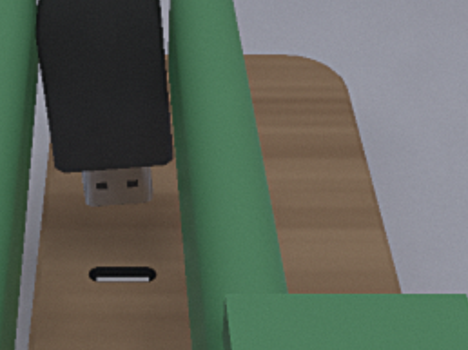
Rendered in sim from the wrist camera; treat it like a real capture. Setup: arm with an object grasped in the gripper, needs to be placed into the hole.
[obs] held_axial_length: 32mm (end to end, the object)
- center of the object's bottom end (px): [119, 199]
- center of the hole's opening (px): [122, 274]
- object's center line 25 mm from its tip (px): [99, 26]
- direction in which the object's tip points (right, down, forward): [0.10, 0.86, 0.51]
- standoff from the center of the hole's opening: 13.4 mm
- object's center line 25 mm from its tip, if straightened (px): [116, 22]
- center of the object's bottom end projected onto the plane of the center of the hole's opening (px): [120, 283]
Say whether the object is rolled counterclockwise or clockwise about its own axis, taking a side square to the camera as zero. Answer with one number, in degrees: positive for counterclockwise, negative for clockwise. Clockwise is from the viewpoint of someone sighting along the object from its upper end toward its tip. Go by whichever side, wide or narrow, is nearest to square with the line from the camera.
-4
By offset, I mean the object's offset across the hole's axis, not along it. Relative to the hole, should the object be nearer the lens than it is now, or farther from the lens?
Farther
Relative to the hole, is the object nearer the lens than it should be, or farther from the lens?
Nearer
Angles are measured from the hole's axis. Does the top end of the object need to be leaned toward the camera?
No
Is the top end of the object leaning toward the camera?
Yes
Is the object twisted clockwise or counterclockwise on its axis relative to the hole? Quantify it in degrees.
counterclockwise, 1°
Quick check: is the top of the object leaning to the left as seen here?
Yes.
